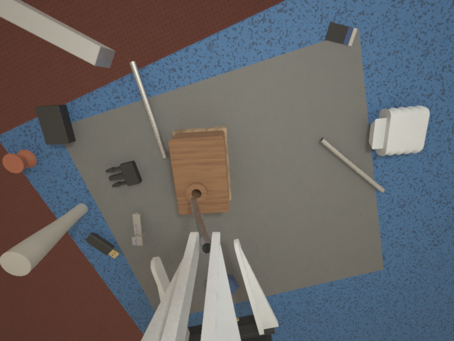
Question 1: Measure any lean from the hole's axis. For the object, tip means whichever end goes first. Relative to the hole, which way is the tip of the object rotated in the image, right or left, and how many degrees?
Left, 8 degrees

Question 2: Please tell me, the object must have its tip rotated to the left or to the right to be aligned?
To the right.

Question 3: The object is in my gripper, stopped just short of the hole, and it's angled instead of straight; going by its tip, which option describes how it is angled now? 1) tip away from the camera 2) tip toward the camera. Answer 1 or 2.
1

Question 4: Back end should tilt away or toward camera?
away
